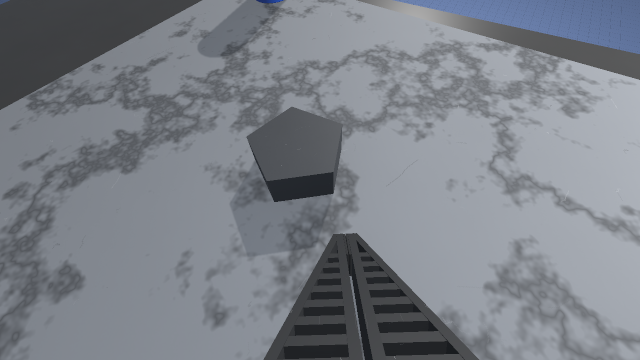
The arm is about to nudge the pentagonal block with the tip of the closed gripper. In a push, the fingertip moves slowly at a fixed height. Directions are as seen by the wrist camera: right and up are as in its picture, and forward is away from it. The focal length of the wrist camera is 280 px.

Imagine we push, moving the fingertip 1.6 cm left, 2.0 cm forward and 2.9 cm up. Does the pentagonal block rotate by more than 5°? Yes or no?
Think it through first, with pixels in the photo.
The push goes from [345, 243] to [310, 178].
In the photo, it goes mostly up.
The center of mass is at [298, 154].
The push's line passes through the center of mass.
Pushing up, through the center of mass, slides it with almost no turn.
Answer: No

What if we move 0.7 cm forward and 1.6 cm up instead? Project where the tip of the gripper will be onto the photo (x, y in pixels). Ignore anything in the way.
[344, 205]
